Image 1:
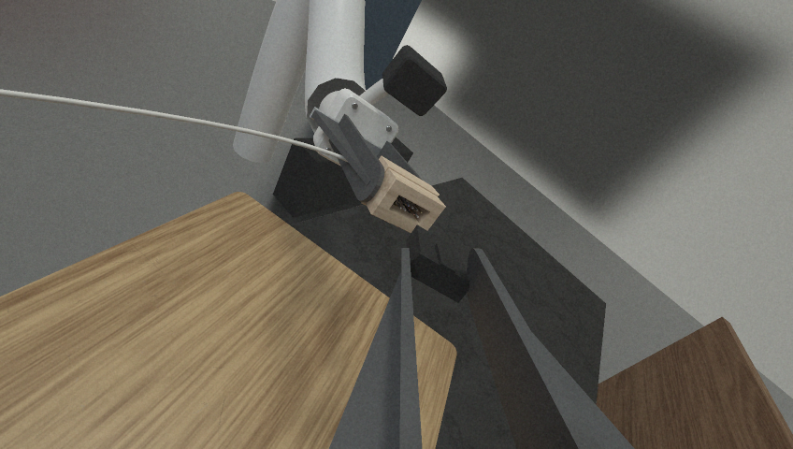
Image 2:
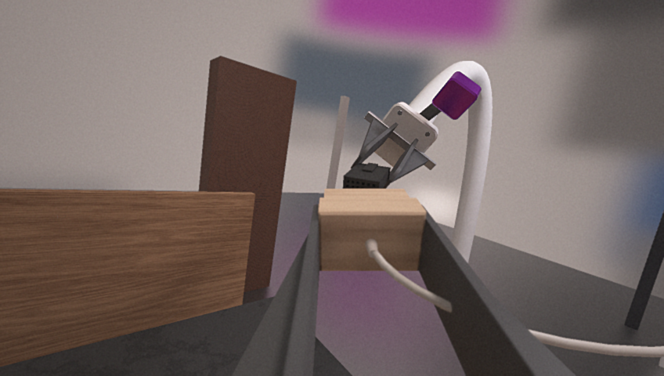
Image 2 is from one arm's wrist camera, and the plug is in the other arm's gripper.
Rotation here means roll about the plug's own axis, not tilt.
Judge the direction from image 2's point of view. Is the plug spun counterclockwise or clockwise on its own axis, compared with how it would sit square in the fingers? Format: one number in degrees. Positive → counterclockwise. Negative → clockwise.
+32
